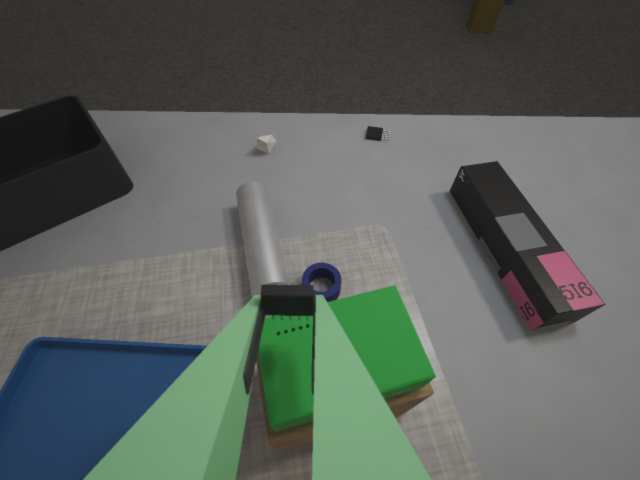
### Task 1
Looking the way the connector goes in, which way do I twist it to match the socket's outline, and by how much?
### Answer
Counterclockwise, 15°
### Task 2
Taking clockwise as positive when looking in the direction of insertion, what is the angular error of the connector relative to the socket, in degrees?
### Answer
15°
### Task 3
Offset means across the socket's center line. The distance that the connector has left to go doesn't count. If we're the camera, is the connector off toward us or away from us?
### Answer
toward us
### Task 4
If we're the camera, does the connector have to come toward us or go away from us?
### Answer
away from us
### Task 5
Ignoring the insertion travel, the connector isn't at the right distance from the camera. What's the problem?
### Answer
It's too close to the camera.
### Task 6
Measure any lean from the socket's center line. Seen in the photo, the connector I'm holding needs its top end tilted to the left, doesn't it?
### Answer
Yes
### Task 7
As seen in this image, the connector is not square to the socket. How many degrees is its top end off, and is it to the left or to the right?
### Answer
2 degrees, to the right
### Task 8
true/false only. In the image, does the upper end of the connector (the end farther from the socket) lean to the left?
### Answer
false
